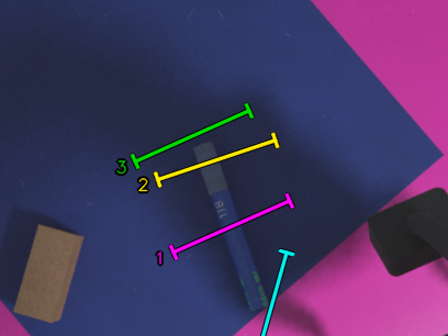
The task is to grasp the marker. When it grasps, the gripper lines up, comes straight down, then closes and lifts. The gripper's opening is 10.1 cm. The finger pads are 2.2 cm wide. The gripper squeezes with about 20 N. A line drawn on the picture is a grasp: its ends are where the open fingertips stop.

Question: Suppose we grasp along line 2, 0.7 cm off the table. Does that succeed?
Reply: Yes.
